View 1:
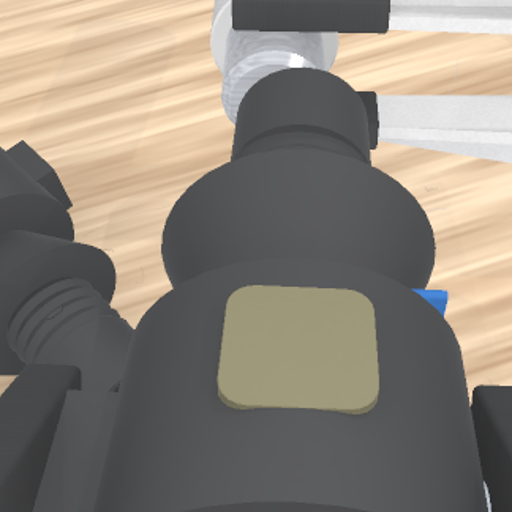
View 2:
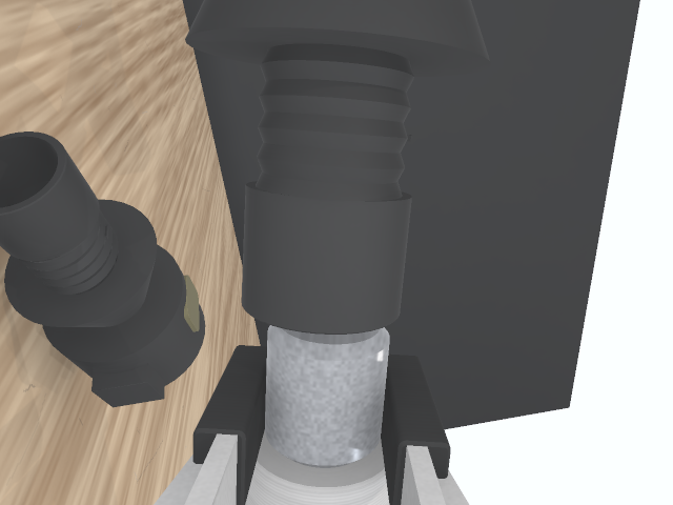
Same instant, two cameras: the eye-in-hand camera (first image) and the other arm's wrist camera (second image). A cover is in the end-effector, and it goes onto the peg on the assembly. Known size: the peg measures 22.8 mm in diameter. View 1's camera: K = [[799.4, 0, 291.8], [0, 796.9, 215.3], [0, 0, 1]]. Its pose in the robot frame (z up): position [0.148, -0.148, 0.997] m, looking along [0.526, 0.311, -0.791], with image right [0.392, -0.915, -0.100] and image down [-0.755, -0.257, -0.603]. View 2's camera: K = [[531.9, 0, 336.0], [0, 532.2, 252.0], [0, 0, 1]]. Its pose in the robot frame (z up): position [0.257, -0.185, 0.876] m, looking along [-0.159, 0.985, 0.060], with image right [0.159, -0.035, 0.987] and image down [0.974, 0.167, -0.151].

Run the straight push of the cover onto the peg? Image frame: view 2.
No. Swing the cover's back end 3° to the near side, pivoting on its leading end. Shift the cover 2 mm right and 6 mm to the far side. Then slide it straight on.
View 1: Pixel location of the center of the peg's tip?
(274, 102)
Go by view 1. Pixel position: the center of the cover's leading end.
(301, 123)
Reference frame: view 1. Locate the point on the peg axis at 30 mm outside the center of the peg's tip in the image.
(275, 193)
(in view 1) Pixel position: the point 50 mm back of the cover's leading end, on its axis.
(296, 299)
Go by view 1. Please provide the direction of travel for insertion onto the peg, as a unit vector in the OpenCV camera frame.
[-0.02, -0.66, 0.75]
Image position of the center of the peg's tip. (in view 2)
(329, 322)
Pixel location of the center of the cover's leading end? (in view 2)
(321, 305)
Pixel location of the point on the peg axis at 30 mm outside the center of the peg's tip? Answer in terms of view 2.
(339, 160)
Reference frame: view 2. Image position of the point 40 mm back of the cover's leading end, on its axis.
(338, 63)
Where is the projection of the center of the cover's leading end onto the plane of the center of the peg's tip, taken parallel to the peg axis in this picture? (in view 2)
(319, 334)
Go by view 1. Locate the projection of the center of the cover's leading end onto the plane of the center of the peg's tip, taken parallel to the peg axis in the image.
(301, 109)
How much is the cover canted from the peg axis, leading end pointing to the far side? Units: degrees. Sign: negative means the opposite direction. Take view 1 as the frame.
1
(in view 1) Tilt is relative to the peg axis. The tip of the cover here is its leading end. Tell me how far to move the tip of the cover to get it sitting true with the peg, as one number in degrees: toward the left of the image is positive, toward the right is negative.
3°
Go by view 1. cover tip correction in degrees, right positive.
-3
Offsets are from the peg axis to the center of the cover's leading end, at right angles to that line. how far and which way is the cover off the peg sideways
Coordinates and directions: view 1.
6 mm right
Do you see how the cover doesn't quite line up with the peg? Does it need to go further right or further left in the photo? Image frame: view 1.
It needs to go further left.
